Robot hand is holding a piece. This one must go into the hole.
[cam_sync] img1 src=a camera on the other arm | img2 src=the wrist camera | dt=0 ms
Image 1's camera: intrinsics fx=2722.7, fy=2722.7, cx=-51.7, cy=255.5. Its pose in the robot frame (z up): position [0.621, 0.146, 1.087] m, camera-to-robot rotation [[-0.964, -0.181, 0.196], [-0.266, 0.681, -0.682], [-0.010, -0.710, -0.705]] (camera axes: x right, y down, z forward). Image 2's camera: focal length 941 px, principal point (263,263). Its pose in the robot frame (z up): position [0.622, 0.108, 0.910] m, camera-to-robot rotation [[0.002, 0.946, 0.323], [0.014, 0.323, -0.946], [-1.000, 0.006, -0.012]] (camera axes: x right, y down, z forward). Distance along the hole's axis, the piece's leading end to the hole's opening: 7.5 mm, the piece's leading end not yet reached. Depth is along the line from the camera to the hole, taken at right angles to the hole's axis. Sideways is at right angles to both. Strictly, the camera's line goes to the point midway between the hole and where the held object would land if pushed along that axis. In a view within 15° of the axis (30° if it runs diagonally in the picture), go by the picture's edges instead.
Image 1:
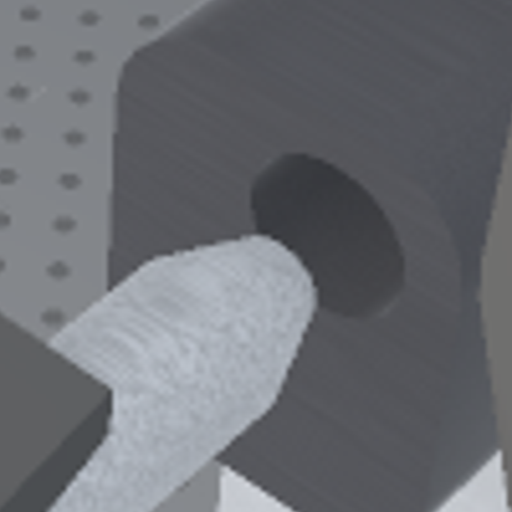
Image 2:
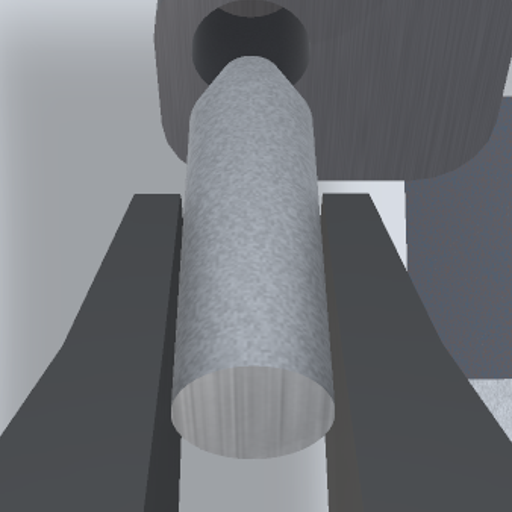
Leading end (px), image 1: (275,279)
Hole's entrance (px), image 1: (326,237)
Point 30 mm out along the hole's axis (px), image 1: (113,414)
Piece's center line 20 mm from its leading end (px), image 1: (132,398)
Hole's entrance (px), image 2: (251,52)
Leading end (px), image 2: (250,82)
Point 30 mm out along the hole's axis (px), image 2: (252,187)
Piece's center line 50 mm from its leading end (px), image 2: (252,359)
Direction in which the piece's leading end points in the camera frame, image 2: [-0.01, -0.73, 0.68]
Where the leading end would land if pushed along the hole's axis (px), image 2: (250,52)
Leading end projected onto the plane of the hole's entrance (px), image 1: (326,236)
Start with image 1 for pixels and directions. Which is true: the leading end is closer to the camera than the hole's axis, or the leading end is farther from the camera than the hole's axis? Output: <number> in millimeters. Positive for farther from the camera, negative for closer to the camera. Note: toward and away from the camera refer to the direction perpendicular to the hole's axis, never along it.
0
